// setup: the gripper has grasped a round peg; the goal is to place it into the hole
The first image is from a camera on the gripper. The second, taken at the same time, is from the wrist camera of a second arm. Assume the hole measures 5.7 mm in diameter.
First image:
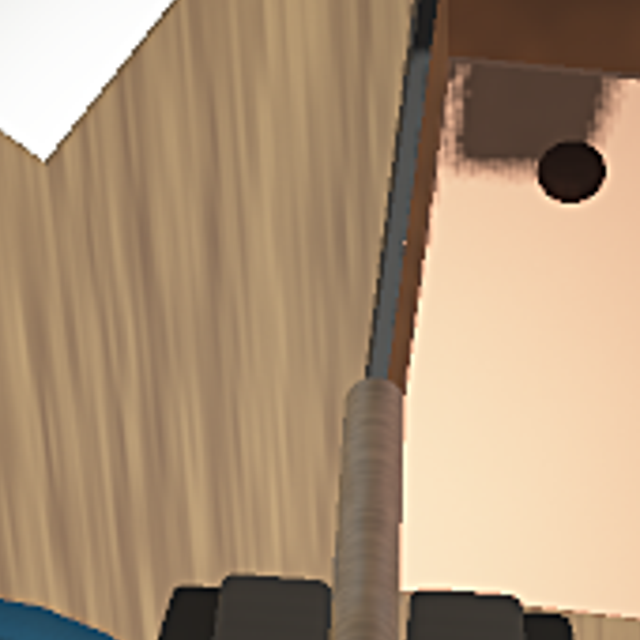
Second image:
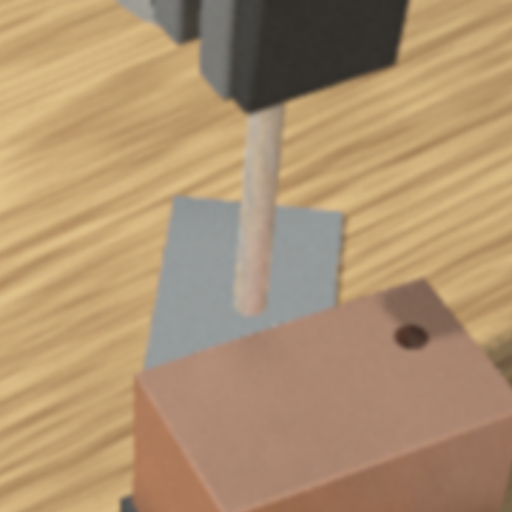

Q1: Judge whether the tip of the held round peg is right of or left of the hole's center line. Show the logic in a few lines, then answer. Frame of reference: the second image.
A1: Tip at (250, 307), hole at (411, 337)
Gap along the axis ≈ 3.0 mm
Pushed straight in, it lands at (248, 321)
Its miss has a component of 163.2 px left
Scale that way ≈ 6.3 px/mm
Offset = 163.2 / 6.3 = 25.9 mm
Answer: left
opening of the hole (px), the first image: (571, 172)
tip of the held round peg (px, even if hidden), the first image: (374, 400)
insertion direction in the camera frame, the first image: [0.14, -0.47, 0.87]
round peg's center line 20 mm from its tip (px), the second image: (258, 209)
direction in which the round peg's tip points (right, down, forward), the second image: [-0.01, 0.56, 0.83]
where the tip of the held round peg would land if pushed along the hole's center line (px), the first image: (375, 384)
